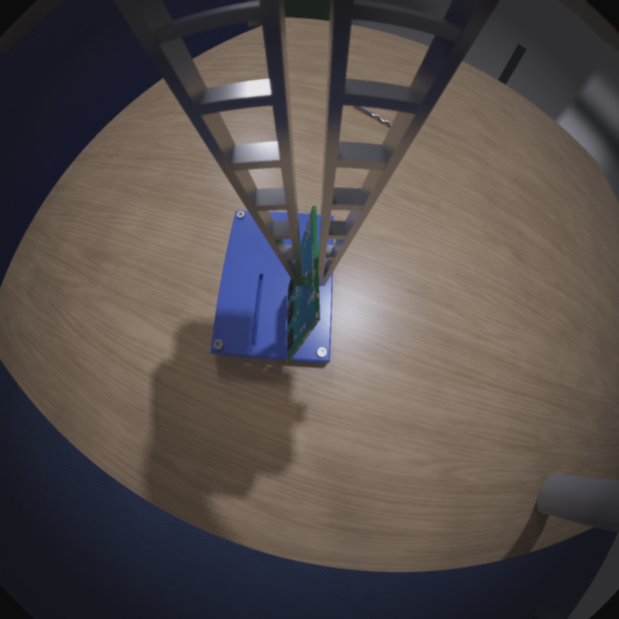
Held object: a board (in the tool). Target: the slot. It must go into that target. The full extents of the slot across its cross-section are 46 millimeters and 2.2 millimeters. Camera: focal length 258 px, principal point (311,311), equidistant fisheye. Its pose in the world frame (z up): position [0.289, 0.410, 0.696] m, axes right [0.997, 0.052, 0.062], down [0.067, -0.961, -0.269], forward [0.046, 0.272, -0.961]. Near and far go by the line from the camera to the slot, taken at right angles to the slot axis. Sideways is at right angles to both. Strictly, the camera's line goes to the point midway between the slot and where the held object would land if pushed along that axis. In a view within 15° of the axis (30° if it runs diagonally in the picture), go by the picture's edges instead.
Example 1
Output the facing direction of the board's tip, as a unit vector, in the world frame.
[-0.15, -0.12, -0.98]

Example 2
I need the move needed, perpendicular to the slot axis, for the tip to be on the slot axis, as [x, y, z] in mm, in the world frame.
[-20.7, 10.6, 0.0]

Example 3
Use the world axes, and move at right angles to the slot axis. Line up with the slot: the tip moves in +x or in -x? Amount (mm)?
21 mm -x

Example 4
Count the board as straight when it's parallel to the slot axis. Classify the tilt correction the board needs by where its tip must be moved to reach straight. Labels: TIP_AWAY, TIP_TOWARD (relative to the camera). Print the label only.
TIP_AWAY

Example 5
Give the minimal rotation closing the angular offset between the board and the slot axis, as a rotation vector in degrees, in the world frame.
[7, -8, 0]

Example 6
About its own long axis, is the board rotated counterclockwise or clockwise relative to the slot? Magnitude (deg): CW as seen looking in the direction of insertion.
2.9 degrees counterclockwise

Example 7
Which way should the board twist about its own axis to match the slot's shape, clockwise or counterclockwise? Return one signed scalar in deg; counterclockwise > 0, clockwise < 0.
-2.9

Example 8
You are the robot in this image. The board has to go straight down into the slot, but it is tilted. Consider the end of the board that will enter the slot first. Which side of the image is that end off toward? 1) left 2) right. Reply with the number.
1

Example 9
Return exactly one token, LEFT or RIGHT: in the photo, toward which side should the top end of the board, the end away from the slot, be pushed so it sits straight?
LEFT

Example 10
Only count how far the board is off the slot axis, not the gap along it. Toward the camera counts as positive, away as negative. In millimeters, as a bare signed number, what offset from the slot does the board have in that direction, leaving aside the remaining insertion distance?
18

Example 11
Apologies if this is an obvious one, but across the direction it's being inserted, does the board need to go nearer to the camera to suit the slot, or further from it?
further

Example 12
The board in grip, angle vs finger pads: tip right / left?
Left

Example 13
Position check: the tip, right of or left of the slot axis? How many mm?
15 mm right

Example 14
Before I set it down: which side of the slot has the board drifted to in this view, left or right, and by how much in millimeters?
Right, 15 millimeters

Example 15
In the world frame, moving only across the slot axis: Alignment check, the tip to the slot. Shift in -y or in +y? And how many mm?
11 mm +y
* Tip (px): (288,322)
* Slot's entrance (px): (257,308)
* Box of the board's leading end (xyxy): [286, 287, 290, 361]
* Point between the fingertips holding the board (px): (310,281)
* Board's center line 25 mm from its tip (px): (295,305)
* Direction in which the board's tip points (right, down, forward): [-0.21, 0.37, 0.90]
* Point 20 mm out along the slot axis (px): (251,297)
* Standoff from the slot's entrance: 12 mm
